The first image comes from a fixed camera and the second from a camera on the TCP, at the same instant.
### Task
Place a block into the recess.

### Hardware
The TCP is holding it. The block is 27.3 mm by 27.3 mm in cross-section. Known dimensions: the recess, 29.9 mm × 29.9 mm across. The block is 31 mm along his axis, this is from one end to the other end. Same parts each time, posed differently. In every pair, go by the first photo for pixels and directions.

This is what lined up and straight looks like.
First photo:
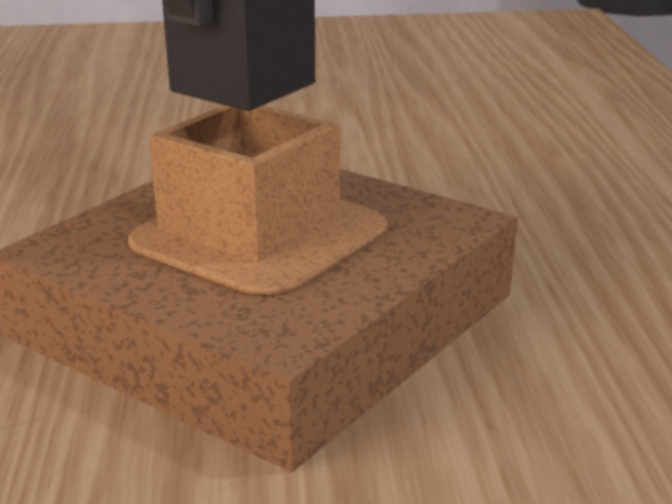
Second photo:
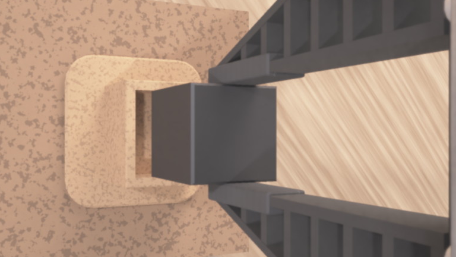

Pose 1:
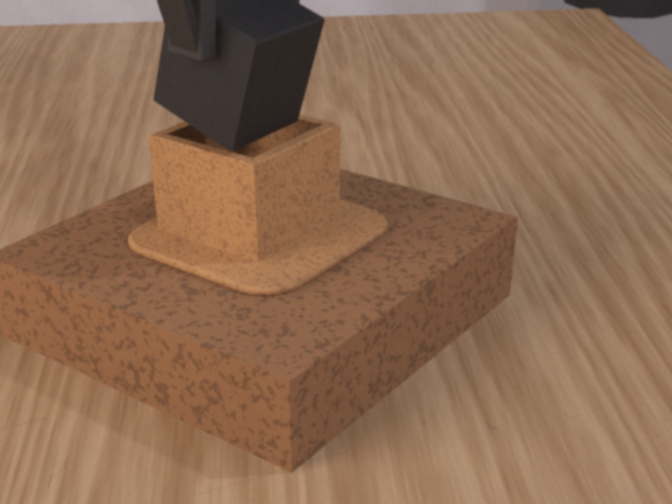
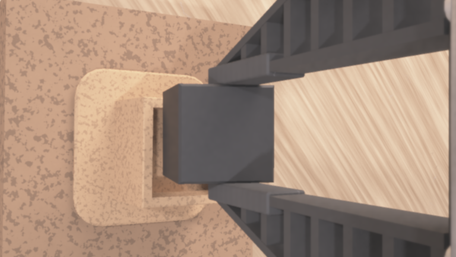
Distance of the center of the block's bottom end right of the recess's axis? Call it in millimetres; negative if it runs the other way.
-5
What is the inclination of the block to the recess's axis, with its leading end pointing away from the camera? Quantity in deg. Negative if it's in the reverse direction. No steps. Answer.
+12
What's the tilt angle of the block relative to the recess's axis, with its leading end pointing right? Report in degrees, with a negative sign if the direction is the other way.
-14
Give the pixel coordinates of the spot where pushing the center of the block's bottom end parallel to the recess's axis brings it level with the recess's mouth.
(227, 135)

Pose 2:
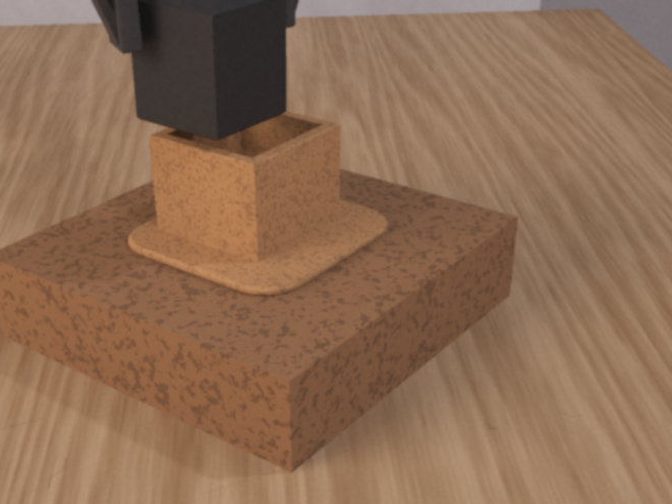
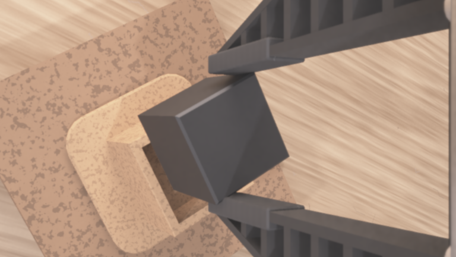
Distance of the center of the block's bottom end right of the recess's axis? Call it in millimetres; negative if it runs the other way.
-8
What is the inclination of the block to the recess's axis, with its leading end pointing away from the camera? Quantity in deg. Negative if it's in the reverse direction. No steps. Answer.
-1
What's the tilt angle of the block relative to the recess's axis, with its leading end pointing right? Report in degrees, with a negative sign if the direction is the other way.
-1
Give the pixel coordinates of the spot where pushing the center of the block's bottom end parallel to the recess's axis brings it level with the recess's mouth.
(214, 143)

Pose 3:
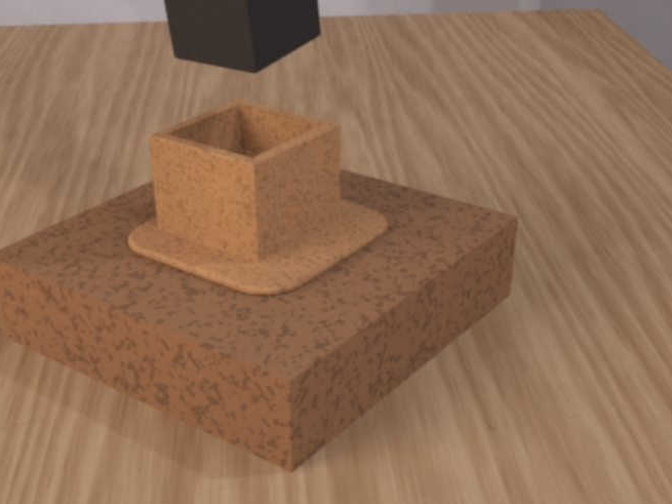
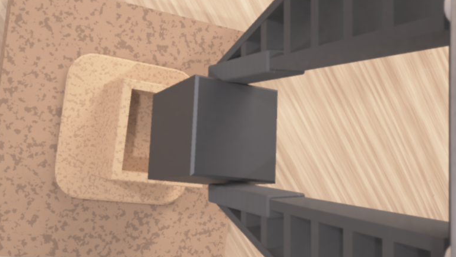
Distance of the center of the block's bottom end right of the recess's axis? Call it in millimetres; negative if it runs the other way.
+2
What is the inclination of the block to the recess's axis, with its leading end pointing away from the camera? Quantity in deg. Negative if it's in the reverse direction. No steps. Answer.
+4
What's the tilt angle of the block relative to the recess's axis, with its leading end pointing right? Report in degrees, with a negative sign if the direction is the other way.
+5
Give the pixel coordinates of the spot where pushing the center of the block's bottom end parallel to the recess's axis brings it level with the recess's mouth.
(251, 127)

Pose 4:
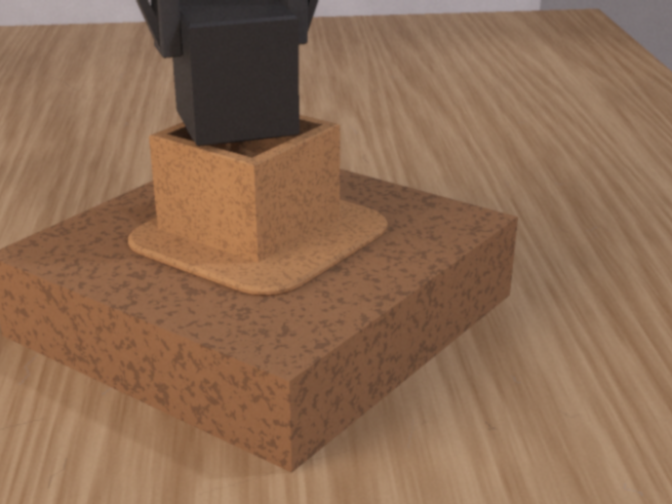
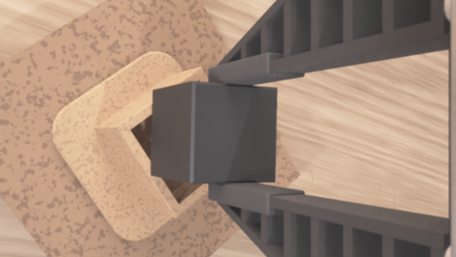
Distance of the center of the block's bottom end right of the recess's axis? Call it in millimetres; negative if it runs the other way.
-2
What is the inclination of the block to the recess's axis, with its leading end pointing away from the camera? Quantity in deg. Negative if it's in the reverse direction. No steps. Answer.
0
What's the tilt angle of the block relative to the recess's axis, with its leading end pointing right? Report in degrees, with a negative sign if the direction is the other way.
0
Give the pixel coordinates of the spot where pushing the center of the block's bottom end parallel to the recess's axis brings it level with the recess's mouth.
(236, 131)

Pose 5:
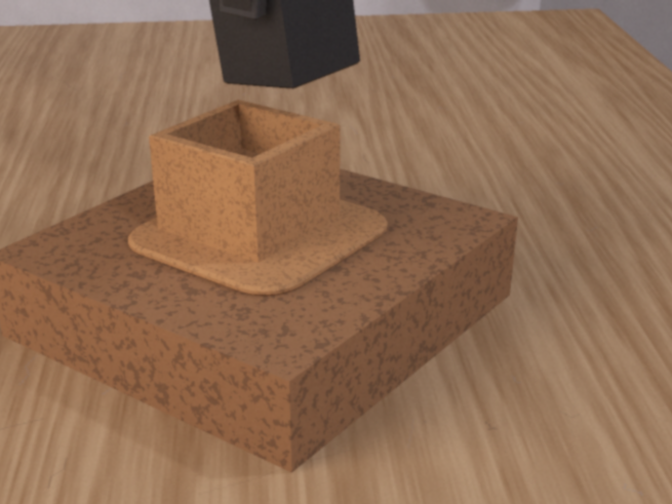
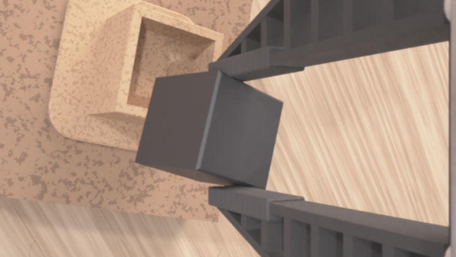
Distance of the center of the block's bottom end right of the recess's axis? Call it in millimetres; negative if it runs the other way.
+13
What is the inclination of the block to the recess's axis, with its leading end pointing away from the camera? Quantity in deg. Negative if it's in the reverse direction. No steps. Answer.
-5
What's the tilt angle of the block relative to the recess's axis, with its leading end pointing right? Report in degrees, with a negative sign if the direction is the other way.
+7
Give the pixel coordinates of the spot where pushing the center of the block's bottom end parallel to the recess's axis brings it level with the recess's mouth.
(292, 107)
